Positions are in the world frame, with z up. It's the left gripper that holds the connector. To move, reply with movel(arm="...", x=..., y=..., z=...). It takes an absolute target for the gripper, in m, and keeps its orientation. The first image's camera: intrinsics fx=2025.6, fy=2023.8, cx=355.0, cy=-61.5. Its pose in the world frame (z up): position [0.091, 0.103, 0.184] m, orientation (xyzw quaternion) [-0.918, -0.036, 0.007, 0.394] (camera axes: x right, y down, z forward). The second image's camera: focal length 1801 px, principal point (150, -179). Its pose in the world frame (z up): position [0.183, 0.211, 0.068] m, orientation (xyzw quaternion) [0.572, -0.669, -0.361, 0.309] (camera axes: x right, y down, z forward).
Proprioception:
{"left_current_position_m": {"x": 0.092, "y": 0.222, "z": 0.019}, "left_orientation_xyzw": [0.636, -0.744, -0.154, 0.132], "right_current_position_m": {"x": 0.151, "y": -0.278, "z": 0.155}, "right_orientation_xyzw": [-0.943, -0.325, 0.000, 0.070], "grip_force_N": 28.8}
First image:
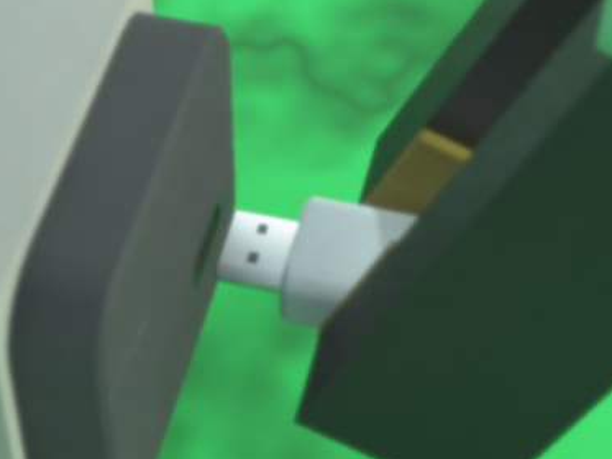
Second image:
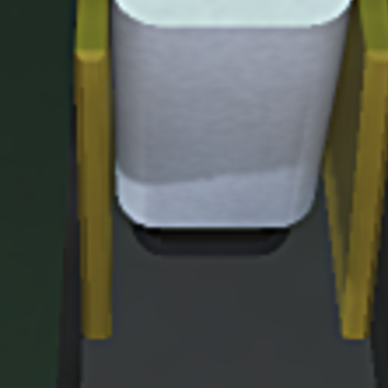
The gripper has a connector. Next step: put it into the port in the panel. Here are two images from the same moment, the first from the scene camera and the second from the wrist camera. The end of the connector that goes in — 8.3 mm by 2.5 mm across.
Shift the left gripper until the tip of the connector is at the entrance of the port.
movel(arm="left", x=0.090, y=0.222, z=0.019)
